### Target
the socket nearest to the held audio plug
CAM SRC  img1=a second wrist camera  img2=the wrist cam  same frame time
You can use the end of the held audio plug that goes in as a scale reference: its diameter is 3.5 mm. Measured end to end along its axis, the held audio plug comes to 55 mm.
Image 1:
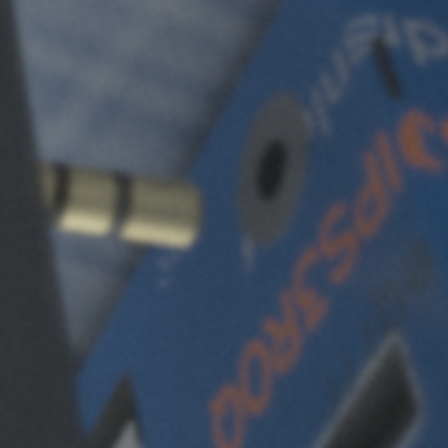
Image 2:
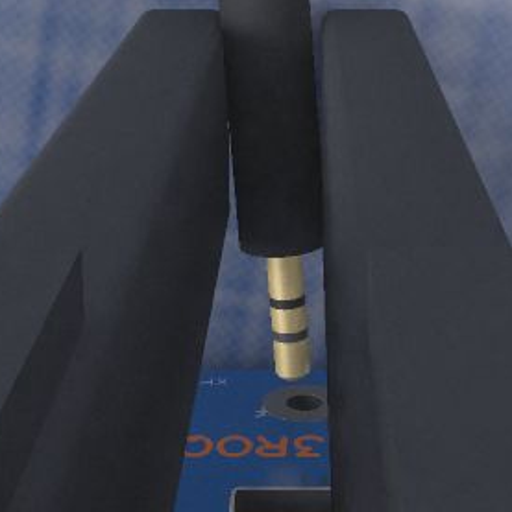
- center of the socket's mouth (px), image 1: (272, 169)
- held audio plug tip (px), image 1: (196, 215)
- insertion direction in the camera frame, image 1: [0.96, 0.21, 0.16]
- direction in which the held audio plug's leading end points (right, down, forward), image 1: [0.98, 0.16, 0.11]
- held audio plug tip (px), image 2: (293, 375)
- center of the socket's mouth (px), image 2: (304, 402)
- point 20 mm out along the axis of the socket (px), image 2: (304, 219)
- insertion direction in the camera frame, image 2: [0.00, 0.98, 0.21]
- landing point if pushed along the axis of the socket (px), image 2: (293, 419)
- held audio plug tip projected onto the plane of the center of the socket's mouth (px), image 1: (277, 231)
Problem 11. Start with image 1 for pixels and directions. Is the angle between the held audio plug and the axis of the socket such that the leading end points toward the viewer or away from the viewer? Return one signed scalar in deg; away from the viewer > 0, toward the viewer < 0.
-2.8
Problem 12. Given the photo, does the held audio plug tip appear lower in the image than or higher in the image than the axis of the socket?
lower
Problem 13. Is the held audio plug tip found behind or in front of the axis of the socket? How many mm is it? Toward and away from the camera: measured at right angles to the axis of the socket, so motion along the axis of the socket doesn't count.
2 mm in front
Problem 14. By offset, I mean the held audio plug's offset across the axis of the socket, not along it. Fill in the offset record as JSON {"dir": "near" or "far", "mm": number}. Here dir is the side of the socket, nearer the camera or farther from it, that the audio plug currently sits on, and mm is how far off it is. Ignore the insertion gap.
{"dir": "near", "mm": 2}
